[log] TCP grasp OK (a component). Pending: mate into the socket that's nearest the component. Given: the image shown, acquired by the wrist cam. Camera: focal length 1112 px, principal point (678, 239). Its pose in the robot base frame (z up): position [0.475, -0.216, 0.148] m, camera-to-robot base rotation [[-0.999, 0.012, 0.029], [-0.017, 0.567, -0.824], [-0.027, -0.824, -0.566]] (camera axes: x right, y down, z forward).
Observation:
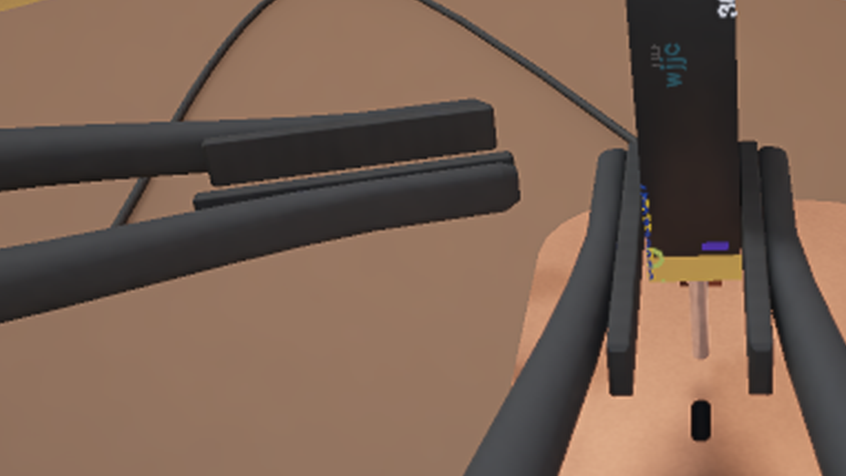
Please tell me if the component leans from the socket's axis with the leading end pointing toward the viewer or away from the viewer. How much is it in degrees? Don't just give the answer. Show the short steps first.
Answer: If it were straight, the component would be seen about 50° from end-on
It's seen about 50° from end-on
Its top leans 50 - 50 = 0°
So: 0 degrees
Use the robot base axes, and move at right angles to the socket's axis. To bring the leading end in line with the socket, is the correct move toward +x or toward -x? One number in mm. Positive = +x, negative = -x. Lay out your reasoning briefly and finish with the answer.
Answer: Move to the right ≈ -0.2 mm, along [-1.00, -0.01, 0.00]
Move away from the viewer ≈ -9.1 mm, along [0.01, -1.00, 0.00]
x: -0.2 × -1.0 + -9.1 × 0.01 = 0.1 mm
So: +0.1
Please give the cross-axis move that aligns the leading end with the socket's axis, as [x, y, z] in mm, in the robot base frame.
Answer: [0.1, 9.1, 0.0]
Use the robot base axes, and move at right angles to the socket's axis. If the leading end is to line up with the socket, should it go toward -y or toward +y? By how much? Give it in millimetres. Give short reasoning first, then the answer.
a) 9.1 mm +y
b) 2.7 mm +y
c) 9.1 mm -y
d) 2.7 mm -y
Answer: Move to the right ≈ -0.2 mm, along [-1.00, -0.01, 0.00]
Move away from the viewer ≈ -9.1 mm, along [0.01, -1.00, 0.00]
y: -0.2 × -0.01 + -9.1 × -1.0 = 9.1 mm
So: a
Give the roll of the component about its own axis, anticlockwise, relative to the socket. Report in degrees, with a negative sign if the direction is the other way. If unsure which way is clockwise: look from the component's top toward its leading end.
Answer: 0
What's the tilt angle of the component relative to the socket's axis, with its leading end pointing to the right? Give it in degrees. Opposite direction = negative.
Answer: +1
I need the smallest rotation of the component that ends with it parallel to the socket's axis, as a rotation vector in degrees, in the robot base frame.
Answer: [0, -1, 0]
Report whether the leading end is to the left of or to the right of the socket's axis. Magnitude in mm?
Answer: right, 0.2 mm
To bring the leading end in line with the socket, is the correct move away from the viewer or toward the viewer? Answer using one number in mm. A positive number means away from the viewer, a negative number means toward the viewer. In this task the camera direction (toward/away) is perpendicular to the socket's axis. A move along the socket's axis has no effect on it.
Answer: -9.1
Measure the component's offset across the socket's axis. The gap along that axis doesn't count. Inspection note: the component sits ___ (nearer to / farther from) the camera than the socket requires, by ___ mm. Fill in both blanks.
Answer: Farther from, 9.1 mm
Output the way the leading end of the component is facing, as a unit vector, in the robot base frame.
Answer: [-0.02, 0.00, -1.00]
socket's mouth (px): (700, 420)
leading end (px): (701, 342)
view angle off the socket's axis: 46 degrees
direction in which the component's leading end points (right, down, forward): [0.05, 0.82, 0.57]
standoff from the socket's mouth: 5.3 mm
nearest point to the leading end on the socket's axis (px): (700, 389)
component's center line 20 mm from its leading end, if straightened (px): (698, 214)
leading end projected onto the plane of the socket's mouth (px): (701, 372)
